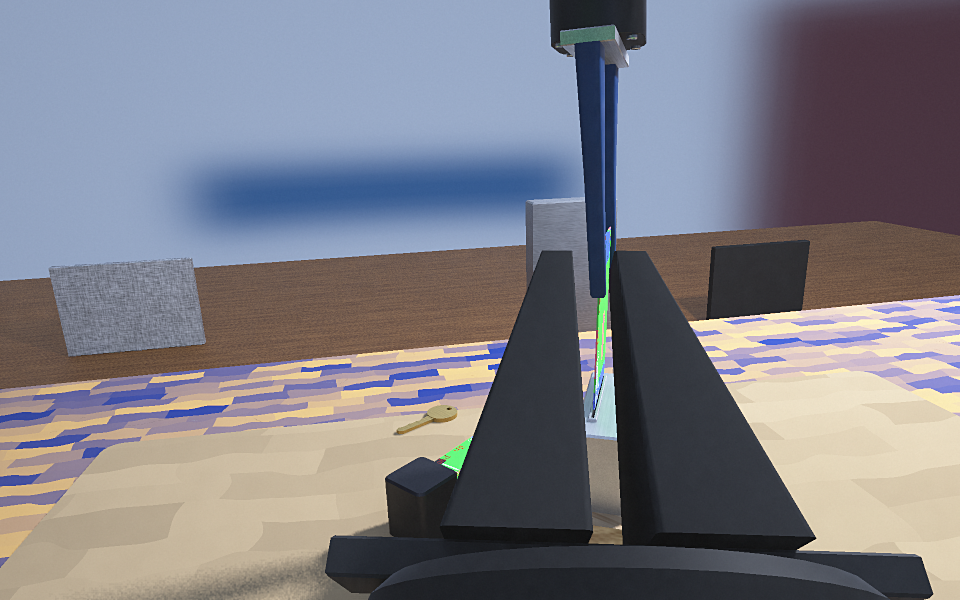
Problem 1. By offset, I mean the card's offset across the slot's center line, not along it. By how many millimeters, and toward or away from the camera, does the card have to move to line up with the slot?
6.7 mm toward the camera.
